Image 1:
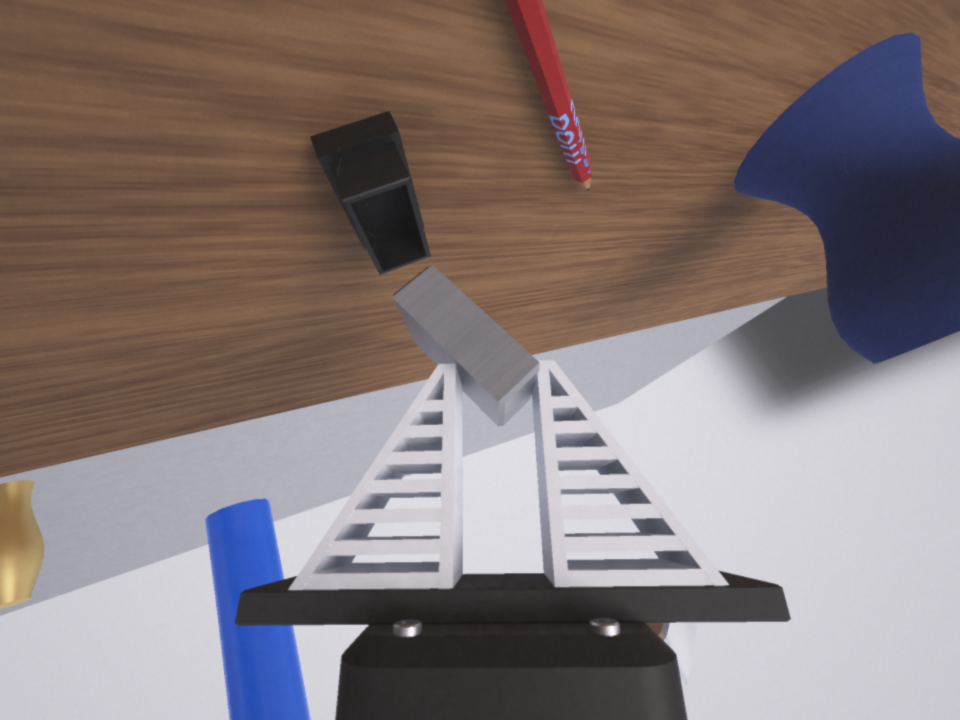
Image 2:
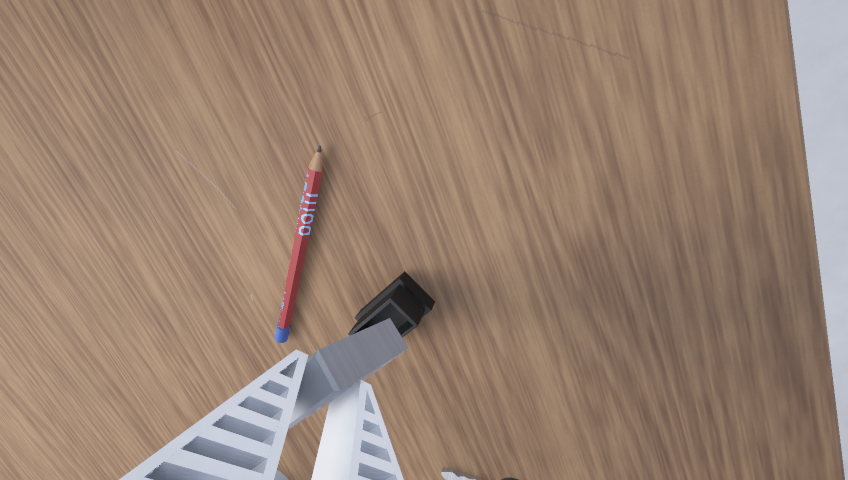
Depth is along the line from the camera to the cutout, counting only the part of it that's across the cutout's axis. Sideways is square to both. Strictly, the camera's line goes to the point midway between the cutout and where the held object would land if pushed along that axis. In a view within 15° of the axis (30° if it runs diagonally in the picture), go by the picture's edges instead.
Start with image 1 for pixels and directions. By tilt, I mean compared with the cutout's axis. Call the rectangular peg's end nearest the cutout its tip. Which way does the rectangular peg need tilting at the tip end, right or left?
Right
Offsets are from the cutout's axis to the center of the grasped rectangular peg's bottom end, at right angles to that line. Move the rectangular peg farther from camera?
No
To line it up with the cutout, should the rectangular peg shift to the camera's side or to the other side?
the camera's side
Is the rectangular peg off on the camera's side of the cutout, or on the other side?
the other side
